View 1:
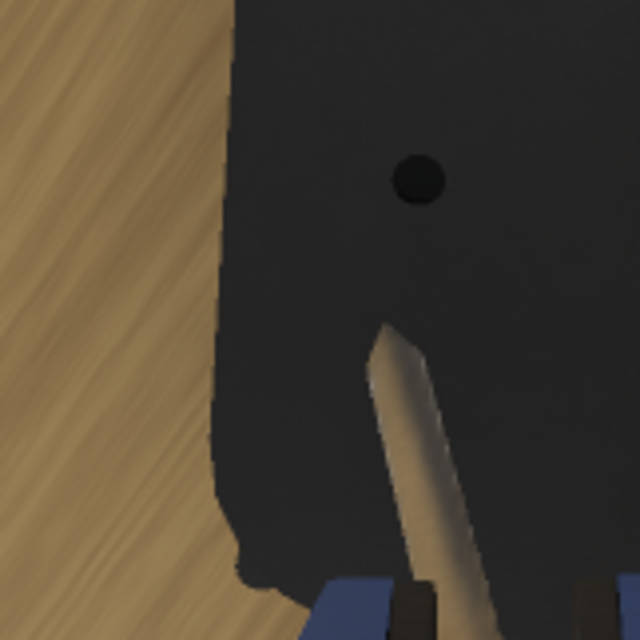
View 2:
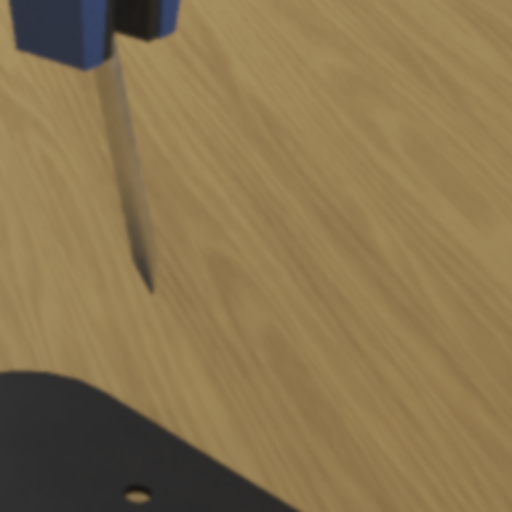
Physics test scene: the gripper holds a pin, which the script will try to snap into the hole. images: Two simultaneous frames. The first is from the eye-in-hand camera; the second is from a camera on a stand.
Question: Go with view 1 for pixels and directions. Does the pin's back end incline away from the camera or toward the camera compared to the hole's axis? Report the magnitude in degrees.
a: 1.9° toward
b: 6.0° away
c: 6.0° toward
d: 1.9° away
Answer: b
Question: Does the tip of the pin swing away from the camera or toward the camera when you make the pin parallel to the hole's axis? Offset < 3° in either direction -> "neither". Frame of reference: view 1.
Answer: away
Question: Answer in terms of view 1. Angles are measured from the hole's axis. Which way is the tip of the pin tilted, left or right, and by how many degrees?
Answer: Left, 10.7 degrees
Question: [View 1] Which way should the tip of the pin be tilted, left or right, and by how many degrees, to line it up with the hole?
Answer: Right, 10.7 degrees
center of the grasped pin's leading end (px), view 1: (385, 327)
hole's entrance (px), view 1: (418, 180)
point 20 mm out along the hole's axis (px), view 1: (408, 253)
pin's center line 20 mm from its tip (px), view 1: (421, 469)
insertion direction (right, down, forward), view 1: [0.01, -0.38, 0.92]
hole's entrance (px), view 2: (137, 493)
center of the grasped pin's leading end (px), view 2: (152, 293)
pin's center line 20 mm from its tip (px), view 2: (130, 181)
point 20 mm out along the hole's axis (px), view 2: (142, 391)
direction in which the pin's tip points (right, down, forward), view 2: [0.24, 0.84, 0.49]
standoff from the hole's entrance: 37.8 mm
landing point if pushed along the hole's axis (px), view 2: (143, 492)
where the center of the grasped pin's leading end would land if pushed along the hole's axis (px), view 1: (408, 175)
